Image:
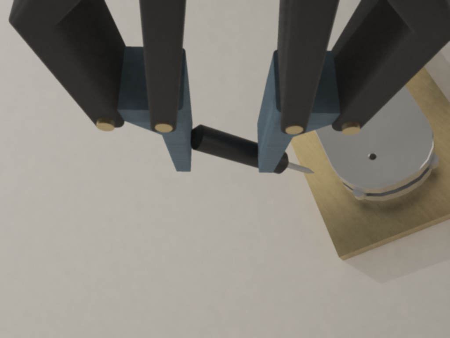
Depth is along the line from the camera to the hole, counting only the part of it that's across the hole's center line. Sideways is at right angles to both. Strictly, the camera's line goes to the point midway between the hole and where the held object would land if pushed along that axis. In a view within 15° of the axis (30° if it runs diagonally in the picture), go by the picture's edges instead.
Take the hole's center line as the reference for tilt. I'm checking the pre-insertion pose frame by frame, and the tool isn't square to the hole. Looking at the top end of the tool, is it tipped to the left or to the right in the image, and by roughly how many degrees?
To the left, about 27.7°
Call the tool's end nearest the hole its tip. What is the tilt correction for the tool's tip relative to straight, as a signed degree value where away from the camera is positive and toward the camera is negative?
+12.6°
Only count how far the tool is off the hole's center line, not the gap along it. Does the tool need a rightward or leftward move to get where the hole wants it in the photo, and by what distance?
Rightward, 23.5 mm
